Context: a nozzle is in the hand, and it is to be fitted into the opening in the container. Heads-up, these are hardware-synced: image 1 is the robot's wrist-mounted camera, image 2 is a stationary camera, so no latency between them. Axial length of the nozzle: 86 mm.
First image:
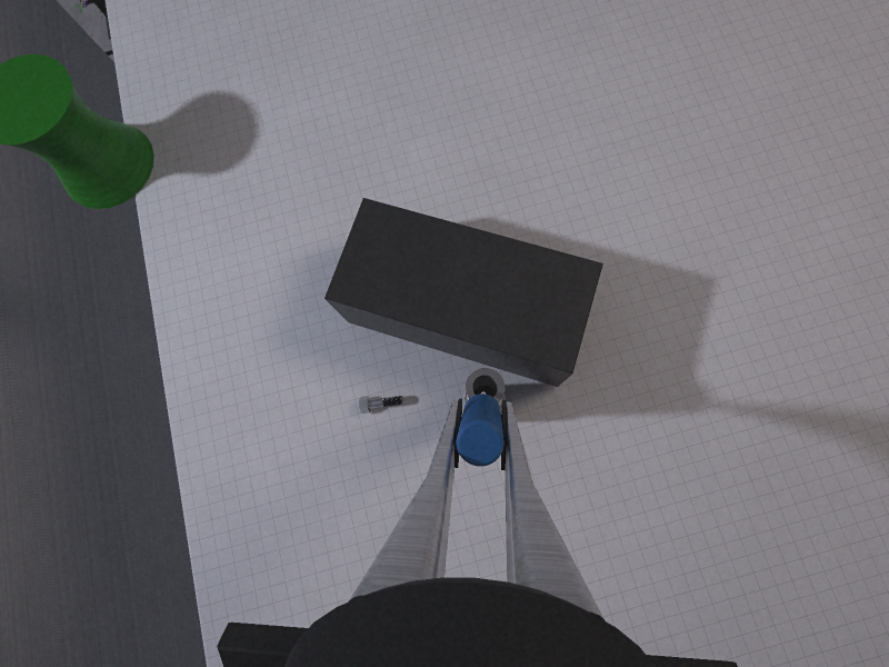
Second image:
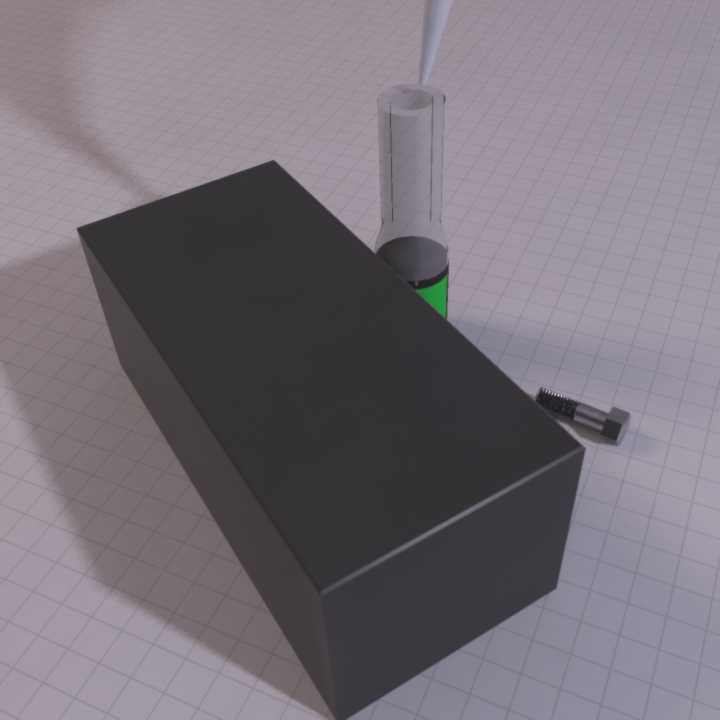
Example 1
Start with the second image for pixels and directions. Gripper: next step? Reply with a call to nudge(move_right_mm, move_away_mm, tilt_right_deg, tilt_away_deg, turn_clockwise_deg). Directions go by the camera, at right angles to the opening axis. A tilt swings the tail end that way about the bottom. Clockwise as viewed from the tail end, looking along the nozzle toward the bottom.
nudge(-2.9, -2.4, -11, -12, 0)
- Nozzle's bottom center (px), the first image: (483, 394)
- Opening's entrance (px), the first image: (485, 387)
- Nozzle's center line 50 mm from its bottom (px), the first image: (481, 417)
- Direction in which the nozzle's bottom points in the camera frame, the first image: [0.08, -0.06, 0.99]
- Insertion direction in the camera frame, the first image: [0.06, 0.22, 0.97]
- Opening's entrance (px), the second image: (411, 99)
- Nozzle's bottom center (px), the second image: (422, 83)
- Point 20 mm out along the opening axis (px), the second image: (411, 26)
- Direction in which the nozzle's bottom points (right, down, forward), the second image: [-0.16, 0.84, 0.52]
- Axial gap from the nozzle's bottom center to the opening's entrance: 3.3 mm
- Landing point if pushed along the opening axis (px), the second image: (422, 95)
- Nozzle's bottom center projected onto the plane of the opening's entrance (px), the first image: (483, 395)
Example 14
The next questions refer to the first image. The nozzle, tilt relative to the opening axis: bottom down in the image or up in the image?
Up
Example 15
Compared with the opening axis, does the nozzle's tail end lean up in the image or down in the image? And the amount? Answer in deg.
Down, 16°
